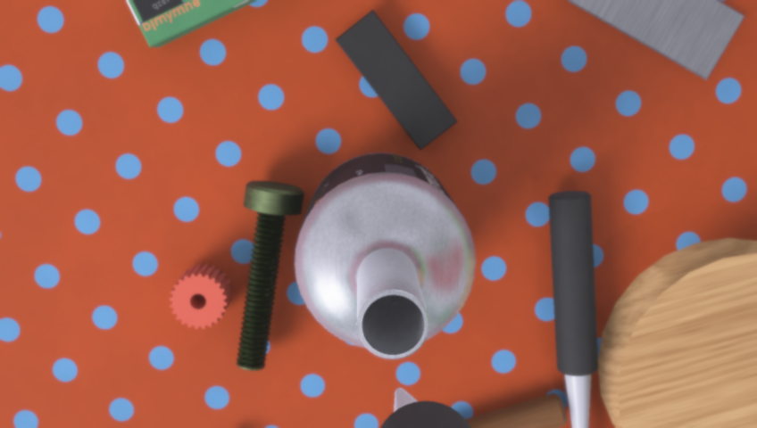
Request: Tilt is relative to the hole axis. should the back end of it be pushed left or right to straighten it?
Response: left
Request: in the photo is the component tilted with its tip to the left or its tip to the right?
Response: left
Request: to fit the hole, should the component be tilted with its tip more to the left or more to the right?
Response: right
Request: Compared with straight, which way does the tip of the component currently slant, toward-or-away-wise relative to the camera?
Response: Away from the camera
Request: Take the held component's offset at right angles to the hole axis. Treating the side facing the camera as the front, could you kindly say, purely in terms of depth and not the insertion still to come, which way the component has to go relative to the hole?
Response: Toward the front
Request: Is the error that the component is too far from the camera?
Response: Yes
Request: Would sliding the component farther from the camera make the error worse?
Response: Yes
